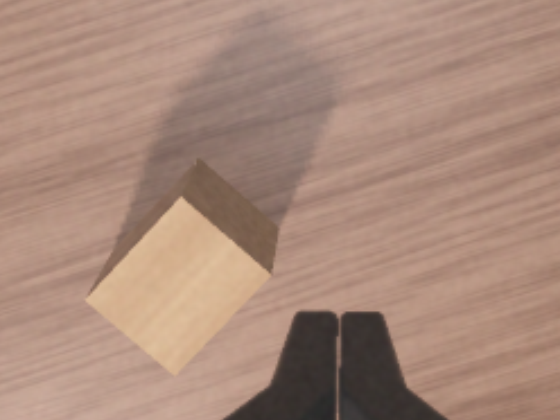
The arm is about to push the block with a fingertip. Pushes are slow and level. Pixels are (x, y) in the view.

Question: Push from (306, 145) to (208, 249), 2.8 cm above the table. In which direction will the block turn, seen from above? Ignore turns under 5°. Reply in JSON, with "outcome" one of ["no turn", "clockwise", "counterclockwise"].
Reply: {"outcome": "no turn"}
